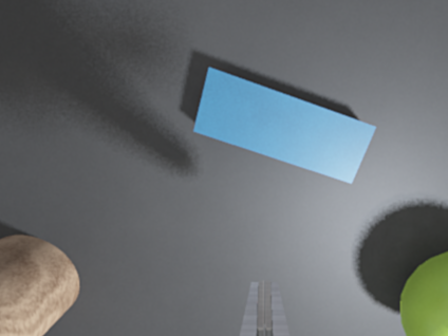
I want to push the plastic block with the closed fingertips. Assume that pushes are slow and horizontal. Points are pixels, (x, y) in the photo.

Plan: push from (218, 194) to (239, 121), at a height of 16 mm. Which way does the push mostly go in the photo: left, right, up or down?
up

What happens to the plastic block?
It slides, and turns clockwise by about 20° (seen from above).
